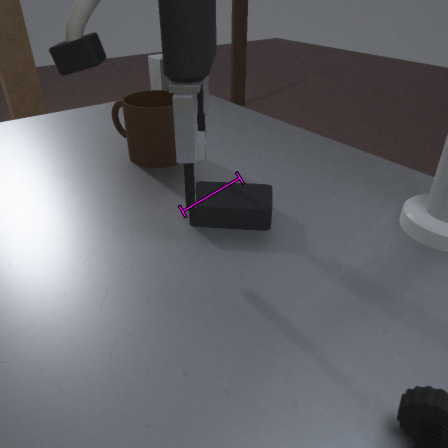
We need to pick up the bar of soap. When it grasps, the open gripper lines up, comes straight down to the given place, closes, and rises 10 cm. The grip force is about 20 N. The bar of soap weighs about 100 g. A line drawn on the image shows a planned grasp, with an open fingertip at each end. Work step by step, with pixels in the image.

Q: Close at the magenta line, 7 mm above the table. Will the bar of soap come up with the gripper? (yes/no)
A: Open fingertips: [182, 211] and [239, 177]
Way in: clear.
The fingers overlap it by 18 mm from their tips.
They meet a corner or a slope.
That's too steep for friction to hold.
Answer: no
